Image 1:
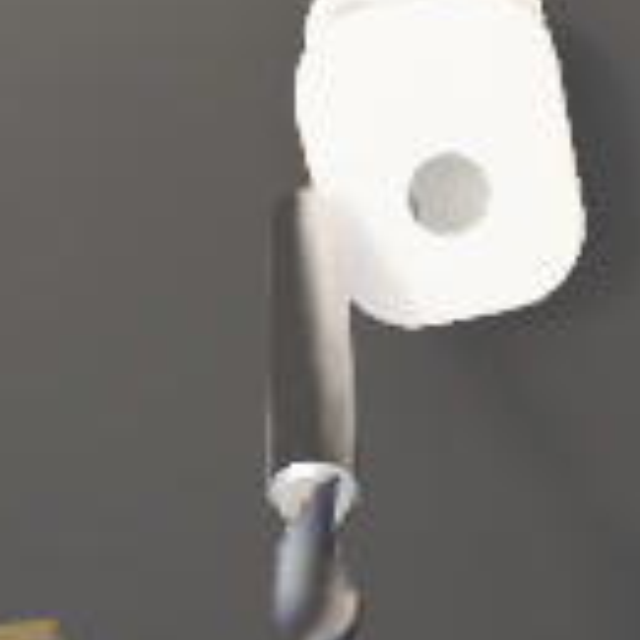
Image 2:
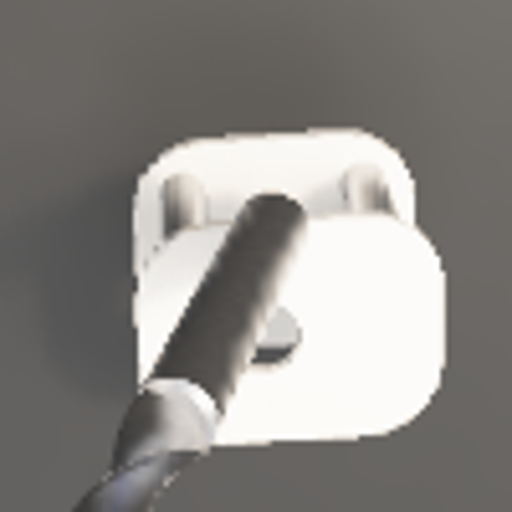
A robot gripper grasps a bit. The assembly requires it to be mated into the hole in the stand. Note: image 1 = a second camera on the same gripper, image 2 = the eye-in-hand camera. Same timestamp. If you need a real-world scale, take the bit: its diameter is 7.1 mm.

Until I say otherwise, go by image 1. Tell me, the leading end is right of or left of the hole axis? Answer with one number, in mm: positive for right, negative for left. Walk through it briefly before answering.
Leading end at (307, 218), hole at (449, 196)
Gap along the axis ≈ 2.3 mm
Pushed straight in, it lands at (308, 210)
Its miss has a component of 140.1 px left
Scale that way ≈ 10.59 px/mm
Offset = 140.1 / 10.59 = 13.2 mm
So: -13.2
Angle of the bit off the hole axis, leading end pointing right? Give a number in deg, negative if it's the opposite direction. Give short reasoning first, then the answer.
Leading end at (307, 218)
50 mm back along its center line: (315, 590)
If it were straight, that would be at (277, 437)
The difference has a component of 38.6 px right
At about 13.7 px/mm, that's 38.6 / 13.7 = 2.8 mm
Its rear end leans asin(2.8 / 50) = 3° that way, so its leading end points left
So: -3
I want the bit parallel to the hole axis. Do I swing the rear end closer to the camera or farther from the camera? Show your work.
If it were straight, the bit would be seen about 18° from end-on
It's seen about 33° from end-on
Its rear end leans 33 - 18 = 15° farther from the camera, so its leading end points closer to the camera
So: closer
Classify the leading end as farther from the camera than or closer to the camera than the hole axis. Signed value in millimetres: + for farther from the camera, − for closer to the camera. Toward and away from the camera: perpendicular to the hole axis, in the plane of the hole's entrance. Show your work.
Image 1: leading end at (307, 218), hole at (449, 196)
Image 2: leading end at (274, 224), hole at (261, 338)
Let g be the gap along the axis, d the offset away from image 1's camera, and s the offset to the right in image 1
s ≈ -13.2 mm
In image 1 it looks 0.9 mm out along the axis: 0.29 g + 0.95 d + 0.12 s = 0.9
In image 2 it looks -10.6 mm out along the axis: 0.45 g - 0.31 d + 0.83 s = -10.6
Solving: g = 2.1 mm, d = 2.0 mm
So: +2.0
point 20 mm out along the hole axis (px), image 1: (454, 266)
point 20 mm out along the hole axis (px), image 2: (276, 437)
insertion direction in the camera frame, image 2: [-0.01, -0.53, 0.85]
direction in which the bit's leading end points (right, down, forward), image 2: [0.26, -0.51, 0.82]
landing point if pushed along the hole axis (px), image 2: (272, 214)
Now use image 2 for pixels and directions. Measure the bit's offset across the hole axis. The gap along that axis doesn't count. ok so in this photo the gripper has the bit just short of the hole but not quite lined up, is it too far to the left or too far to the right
too far to the right
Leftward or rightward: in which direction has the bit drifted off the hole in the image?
Rightward
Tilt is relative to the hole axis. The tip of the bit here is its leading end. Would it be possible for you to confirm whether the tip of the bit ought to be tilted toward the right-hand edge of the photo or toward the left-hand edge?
It ought to be tilted toward the left-hand edge.
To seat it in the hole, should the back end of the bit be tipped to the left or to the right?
right
